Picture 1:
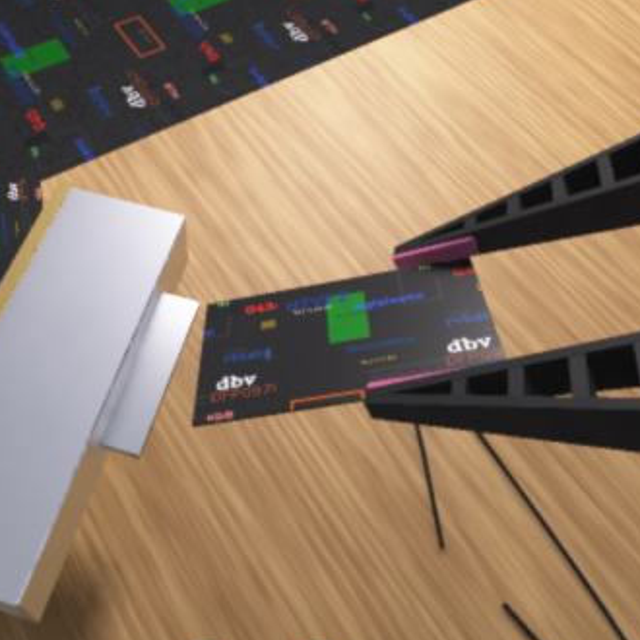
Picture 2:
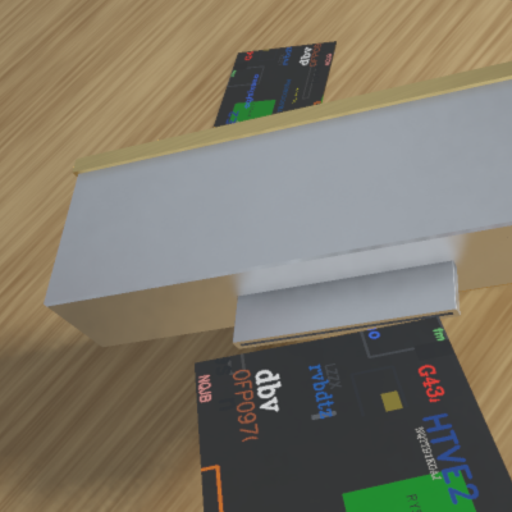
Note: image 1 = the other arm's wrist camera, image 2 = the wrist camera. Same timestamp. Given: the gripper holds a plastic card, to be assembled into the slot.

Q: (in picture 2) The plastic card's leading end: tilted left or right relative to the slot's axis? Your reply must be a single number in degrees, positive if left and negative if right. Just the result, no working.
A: 11.8
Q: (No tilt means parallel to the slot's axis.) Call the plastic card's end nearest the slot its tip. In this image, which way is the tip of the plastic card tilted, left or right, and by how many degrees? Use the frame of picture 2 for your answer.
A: Left, 11.8 degrees
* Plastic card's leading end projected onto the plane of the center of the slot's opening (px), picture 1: (168, 351)
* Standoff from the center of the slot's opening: 10.1 mm
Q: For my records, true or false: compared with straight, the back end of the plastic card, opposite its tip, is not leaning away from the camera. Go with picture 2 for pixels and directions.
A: True
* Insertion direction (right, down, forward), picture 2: [0.00, -0.79, 0.61]
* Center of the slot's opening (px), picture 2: (343, 329)
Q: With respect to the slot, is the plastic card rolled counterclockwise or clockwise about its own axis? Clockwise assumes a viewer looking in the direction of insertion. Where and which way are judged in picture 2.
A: Clockwise
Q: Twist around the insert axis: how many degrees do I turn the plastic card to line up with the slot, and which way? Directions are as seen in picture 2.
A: 18.4°, counterclockwise
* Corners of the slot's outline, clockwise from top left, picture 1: (196, 309), (196, 311), (142, 451), (141, 450)
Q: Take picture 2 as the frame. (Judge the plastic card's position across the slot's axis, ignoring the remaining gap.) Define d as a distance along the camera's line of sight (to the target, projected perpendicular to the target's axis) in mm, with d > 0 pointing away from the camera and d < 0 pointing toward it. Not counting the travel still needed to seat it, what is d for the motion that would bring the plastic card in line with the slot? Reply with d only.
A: 15.6
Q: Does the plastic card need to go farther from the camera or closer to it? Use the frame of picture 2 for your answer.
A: Farther from the camera, by 15.6 mm.
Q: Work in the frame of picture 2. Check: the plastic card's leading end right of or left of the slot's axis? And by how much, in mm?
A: 5.3 mm left
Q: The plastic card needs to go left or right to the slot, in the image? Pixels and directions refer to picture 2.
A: Right
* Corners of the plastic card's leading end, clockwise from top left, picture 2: (200, 361), (432, 316), (432, 319), (201, 364)
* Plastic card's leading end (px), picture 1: (200, 360)
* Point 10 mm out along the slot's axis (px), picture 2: (342, 369)
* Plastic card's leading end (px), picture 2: (319, 339)
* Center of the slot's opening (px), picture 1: (170, 376)
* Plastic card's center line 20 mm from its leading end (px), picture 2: (336, 408)
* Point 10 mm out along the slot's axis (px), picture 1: (200, 385)
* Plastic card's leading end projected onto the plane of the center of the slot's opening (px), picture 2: (321, 298)
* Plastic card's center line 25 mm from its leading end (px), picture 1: (280, 346)
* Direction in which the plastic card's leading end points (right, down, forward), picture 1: [-0.97, 0.18, 0.18]
